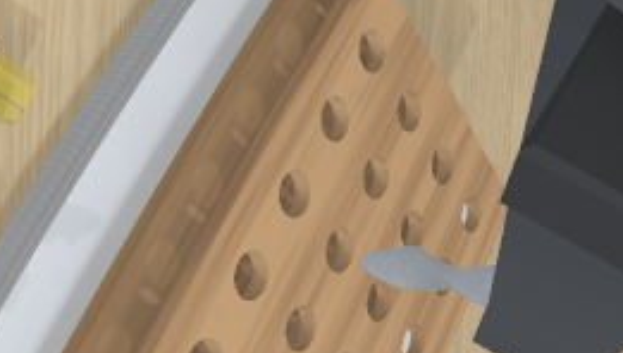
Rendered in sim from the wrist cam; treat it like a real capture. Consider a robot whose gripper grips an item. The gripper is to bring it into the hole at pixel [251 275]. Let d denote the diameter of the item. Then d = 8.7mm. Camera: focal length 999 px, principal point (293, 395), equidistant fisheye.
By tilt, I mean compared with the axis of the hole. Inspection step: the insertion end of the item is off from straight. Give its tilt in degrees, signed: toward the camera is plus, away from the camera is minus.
-5.0°
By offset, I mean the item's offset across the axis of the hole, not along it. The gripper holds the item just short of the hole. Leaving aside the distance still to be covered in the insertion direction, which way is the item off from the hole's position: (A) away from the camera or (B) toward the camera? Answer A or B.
B
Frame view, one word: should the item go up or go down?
down
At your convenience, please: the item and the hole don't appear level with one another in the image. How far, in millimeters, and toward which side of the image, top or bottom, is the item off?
Toward the top, 6.7 mm
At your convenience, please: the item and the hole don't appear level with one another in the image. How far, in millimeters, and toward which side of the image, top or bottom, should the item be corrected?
Toward the bottom, 6.7 mm
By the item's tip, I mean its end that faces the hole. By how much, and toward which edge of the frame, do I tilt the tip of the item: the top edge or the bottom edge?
3.8° toward the bottom edge
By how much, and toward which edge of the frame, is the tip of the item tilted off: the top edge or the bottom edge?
3.8° toward the top edge
